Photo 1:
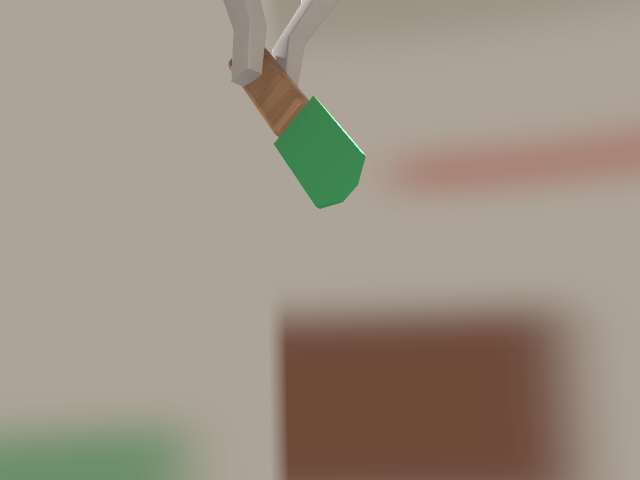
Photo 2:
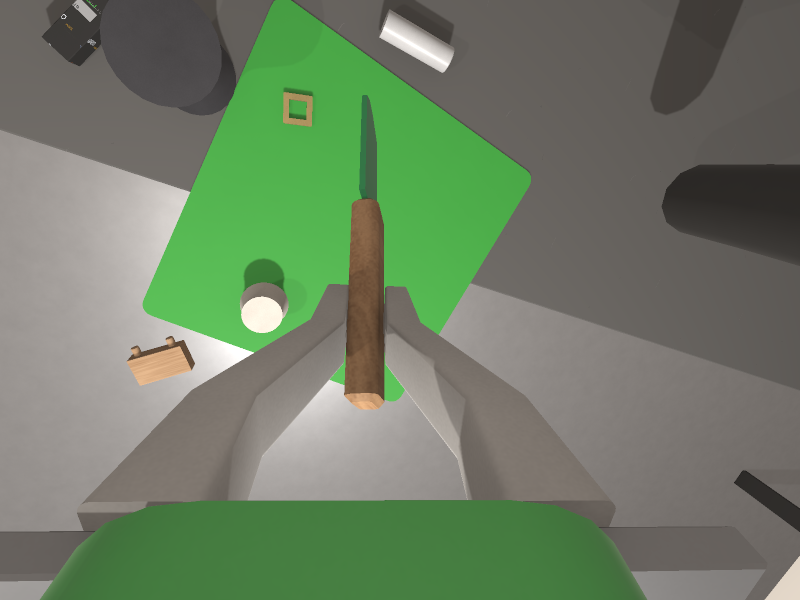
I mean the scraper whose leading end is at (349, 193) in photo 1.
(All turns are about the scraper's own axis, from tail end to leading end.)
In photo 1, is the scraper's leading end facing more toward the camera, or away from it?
toward
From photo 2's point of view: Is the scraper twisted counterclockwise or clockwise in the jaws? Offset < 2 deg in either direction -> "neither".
counterclockwise
